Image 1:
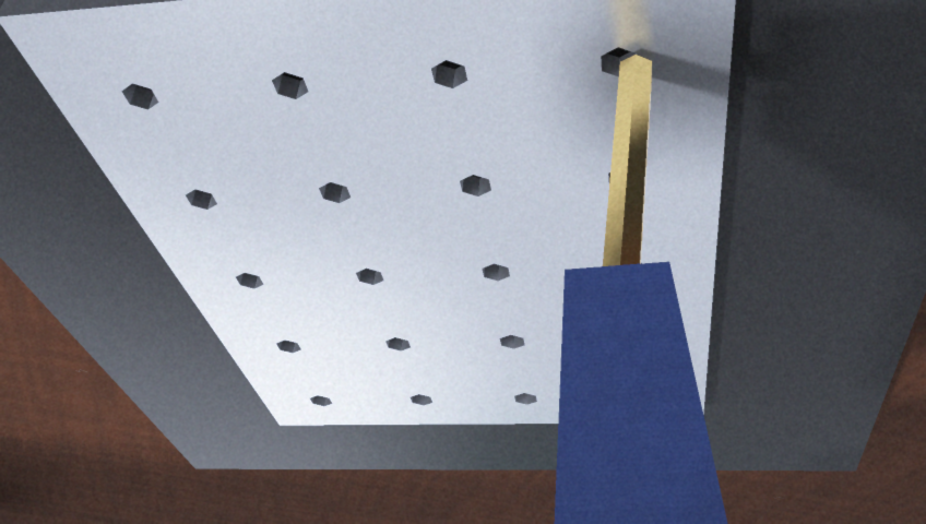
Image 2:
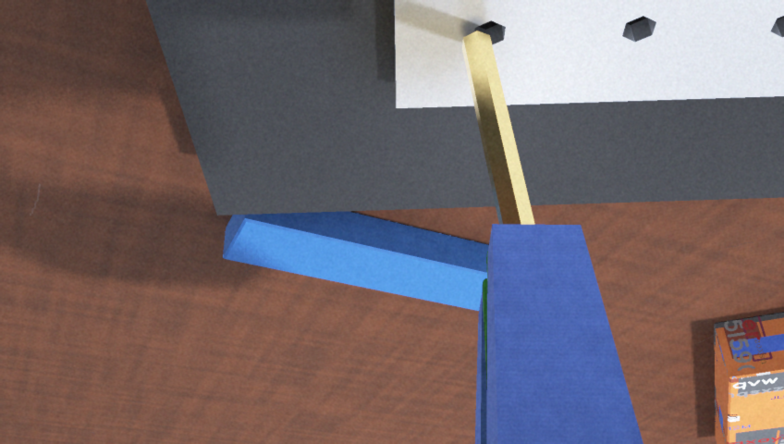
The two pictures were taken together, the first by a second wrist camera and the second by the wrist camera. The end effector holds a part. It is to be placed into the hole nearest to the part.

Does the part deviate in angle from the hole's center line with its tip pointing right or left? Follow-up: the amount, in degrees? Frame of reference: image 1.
Right, 4.5°

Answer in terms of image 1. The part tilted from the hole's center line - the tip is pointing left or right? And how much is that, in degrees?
Right, 4.5°

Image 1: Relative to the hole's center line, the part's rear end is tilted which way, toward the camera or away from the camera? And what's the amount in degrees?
Toward, 1.5°

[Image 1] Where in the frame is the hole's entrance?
(618, 62)

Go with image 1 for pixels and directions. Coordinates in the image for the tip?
(636, 66)

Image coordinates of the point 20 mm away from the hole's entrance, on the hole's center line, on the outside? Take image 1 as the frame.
(621, 165)

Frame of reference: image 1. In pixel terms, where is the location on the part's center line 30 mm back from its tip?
(624, 227)

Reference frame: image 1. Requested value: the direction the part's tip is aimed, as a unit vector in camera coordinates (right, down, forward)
[0.16, -0.80, 0.58]

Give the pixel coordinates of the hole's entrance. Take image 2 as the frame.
(489, 33)

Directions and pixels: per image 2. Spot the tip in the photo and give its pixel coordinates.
(475, 40)

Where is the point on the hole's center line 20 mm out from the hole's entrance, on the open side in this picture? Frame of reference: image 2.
(501, 124)

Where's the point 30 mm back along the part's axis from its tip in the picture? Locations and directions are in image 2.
(508, 186)

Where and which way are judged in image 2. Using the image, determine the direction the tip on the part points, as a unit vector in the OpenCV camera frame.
[-0.10, -0.84, 0.54]

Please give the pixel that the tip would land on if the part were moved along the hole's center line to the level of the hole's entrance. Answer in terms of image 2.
(474, 35)

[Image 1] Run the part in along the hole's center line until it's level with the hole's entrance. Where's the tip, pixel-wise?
(636, 60)

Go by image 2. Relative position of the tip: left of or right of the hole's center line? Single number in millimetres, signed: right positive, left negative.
-2.5

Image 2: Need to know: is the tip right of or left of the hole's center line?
Left
